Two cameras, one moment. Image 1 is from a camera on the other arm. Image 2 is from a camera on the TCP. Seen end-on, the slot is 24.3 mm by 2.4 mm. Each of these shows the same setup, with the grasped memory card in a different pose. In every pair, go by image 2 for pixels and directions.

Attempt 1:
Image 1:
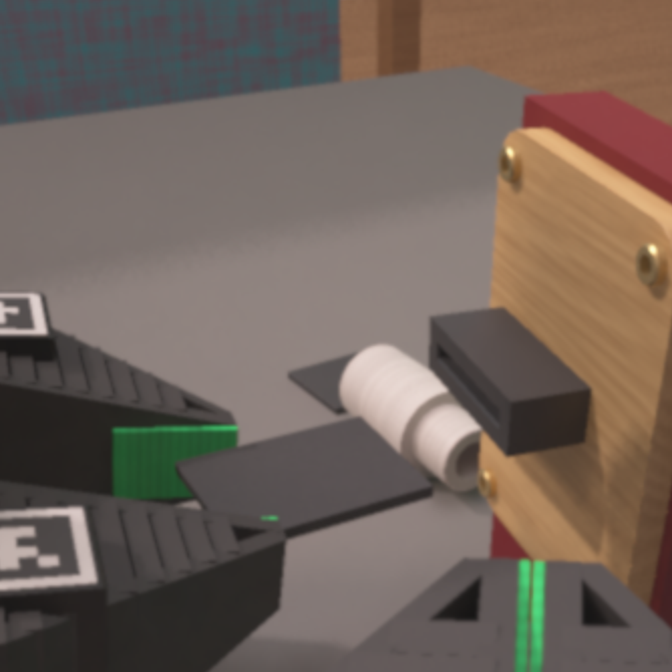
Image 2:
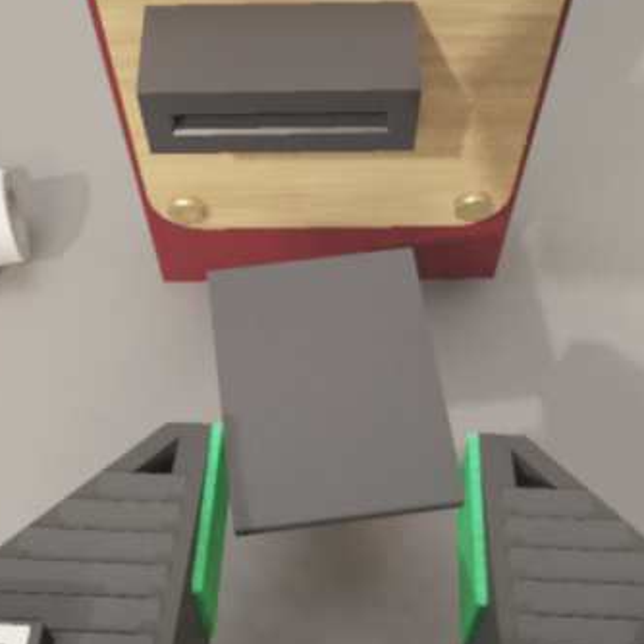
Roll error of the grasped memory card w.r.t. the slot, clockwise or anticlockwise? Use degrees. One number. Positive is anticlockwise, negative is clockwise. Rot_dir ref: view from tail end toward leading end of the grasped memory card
0
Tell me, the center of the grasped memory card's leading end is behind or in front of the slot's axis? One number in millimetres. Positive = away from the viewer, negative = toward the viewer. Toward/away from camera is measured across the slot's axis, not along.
8.7
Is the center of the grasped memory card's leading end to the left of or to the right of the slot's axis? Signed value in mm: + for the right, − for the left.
3.5
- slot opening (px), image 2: (280, 123)
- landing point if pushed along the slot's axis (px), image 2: (309, 175)
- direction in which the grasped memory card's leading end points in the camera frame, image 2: [-0.13, -0.90, 0.42]

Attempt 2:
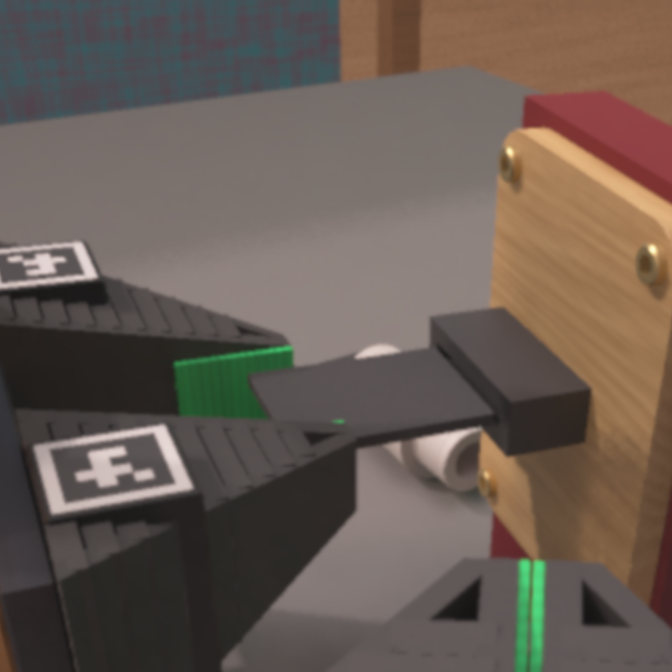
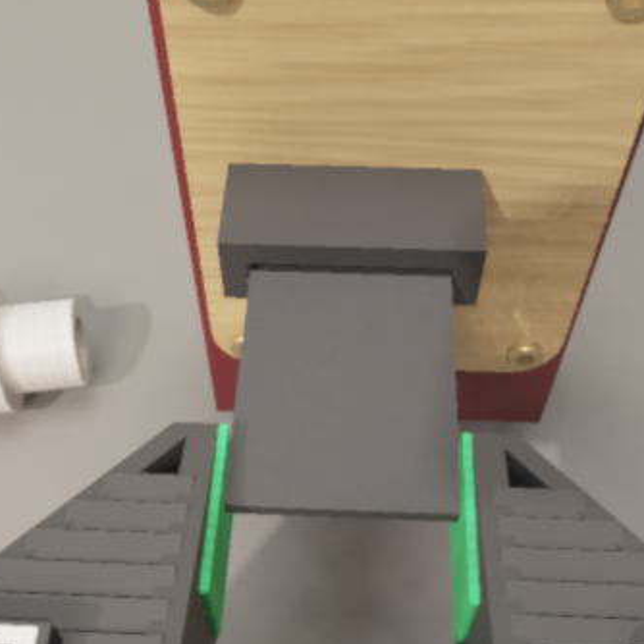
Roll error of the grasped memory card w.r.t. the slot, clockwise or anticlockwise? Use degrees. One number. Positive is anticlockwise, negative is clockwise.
0
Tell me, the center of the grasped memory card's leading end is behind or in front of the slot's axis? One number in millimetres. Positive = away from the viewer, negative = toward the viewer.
0.0
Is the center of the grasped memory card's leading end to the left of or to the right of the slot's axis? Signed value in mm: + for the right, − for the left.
0.0
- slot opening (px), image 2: (350, 275)
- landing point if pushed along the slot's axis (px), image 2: (350, 275)
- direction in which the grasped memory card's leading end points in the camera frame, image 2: [0.05, -0.84, 0.54]
